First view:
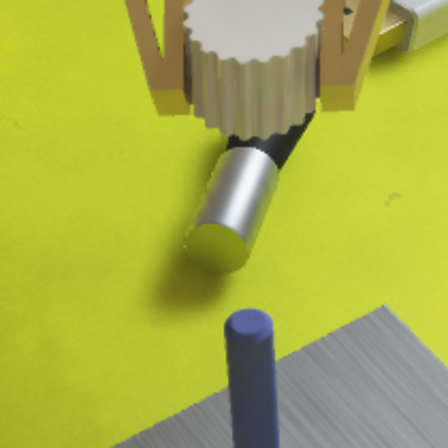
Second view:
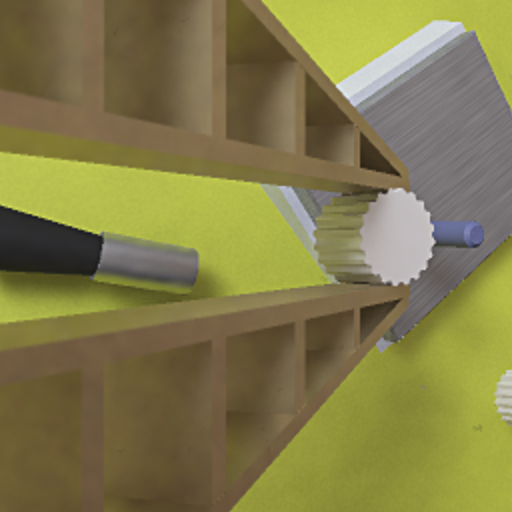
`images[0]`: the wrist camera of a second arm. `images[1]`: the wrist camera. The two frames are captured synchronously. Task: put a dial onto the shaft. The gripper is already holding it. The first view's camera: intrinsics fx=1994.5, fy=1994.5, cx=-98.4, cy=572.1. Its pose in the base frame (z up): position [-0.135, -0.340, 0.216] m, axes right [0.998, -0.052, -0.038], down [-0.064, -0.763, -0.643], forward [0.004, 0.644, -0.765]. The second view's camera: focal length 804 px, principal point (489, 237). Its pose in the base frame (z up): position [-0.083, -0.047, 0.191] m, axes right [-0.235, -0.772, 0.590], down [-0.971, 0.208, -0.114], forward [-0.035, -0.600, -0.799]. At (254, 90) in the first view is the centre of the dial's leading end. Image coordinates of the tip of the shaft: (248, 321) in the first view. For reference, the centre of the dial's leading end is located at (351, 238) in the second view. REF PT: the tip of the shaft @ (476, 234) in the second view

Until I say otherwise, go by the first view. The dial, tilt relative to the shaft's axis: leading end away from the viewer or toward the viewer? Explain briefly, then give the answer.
Leading end at (254, 90)
10 mm back along its center line: (253, 36)
If it were straight, that would be at (250, 32)
The difference has a component of 4.2 px toward the viewer
At about 5.06 px/mm, that's 4.2 / 5.06 = 0.8 mm
Its tail end leans asin(0.8 / 10) = 5° that way, so its leading end points away from the viewer
=> Away
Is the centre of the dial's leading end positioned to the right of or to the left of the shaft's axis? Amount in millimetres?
Right, 2.6 mm
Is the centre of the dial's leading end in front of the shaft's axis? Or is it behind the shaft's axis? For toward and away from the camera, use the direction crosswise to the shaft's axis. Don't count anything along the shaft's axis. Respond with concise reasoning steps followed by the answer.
The first view: leading end at (254, 90), shaft at (248, 321)
The second view: leading end at (351, 238), shaft at (476, 234)
Let g be the gap along the axis, d the offset away from the first view's camera, and s the offset to the right in the first view
s ≈ 2.6 mm
In the first view it looks 30.7 mm out along the axis: 0.67 g + 0.74 d - 0.01 s = 30.7
In the second view it looks -24.3 mm out along the axis: 0.66 g - 0.75 d - 0.08 s = -24.3
Solving: g = 5.3 mm, d = 36.8 mm
=> Behind
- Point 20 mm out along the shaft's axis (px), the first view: (240, 207)
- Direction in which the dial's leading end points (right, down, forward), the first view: [0.16, 0.51, 0.85]
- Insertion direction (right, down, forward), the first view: [0.18, 0.58, 0.80]
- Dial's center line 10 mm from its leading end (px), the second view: (384, 237)
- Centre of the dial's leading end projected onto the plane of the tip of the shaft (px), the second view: (337, 237)
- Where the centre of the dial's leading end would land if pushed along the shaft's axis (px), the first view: (255, 120)
